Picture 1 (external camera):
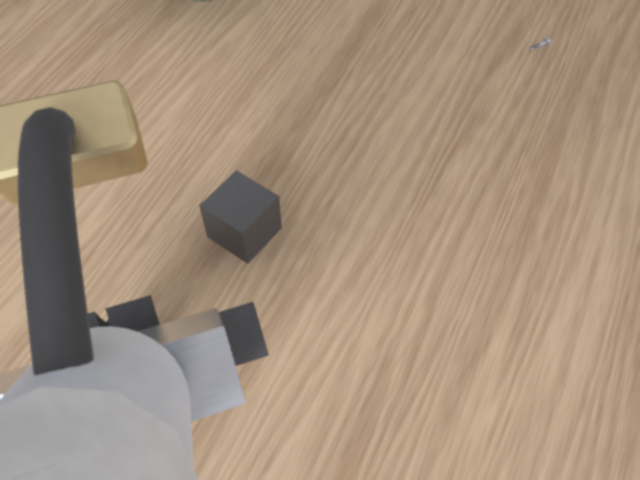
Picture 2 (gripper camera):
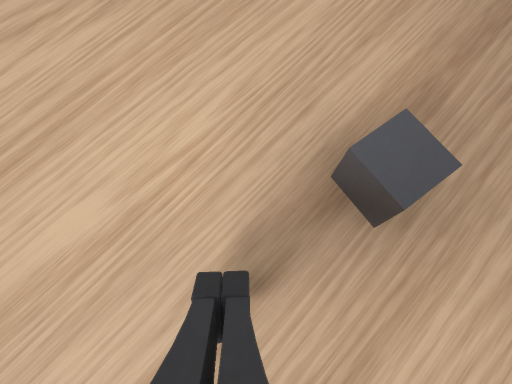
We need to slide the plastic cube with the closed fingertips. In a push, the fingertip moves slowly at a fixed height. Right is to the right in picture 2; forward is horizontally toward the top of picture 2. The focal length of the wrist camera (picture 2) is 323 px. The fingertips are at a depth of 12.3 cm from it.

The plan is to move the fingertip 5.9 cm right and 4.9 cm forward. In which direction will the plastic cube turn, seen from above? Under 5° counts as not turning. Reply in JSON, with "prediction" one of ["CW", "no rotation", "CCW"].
{"prediction": "CW"}

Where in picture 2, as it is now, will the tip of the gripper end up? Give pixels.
(364, 174)
